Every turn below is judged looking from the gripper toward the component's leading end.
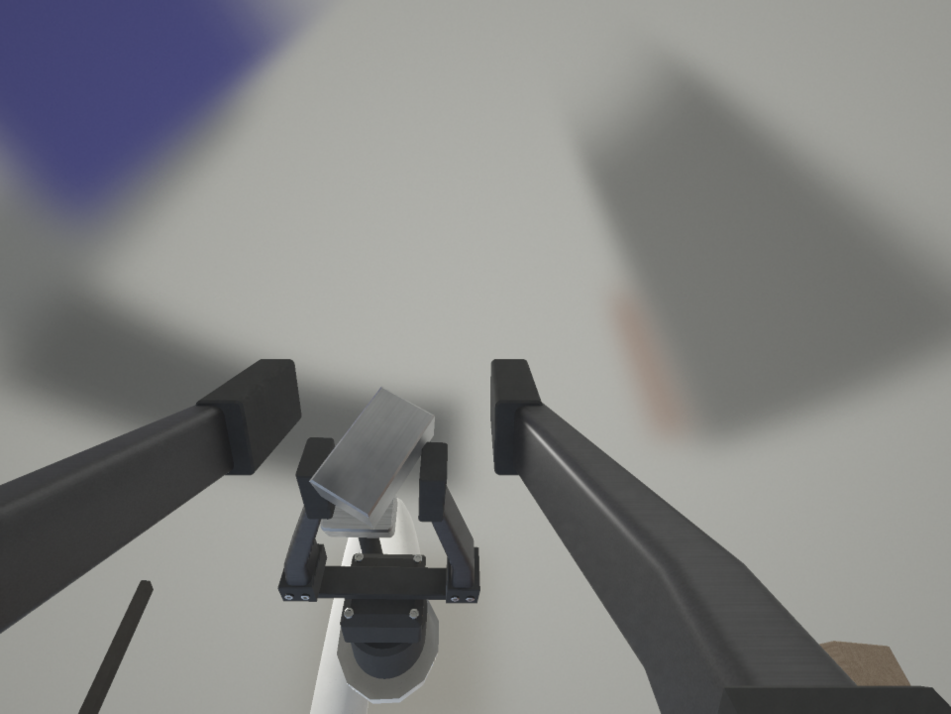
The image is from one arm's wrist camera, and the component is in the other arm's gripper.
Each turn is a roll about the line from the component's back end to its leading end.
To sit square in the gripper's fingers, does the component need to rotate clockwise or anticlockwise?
Clockwise
